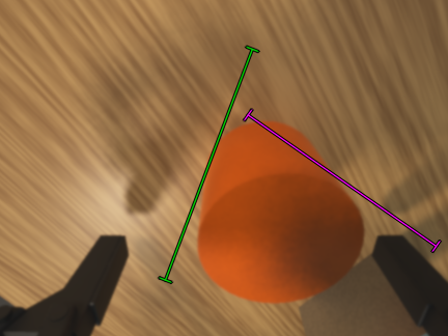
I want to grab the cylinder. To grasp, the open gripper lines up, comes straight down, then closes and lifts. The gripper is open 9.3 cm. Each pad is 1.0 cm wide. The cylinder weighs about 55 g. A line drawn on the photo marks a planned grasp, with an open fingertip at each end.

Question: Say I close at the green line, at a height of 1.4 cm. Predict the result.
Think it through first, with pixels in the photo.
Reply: Open fingertips: [165, 280] and [252, 49]
Way in: clear.
The fingers overlap it by 2.6 cm from their tips.
They only catch its edge, so the first finger pushes it aside.
Answer: A finger catches its edge, and pushes it aside.
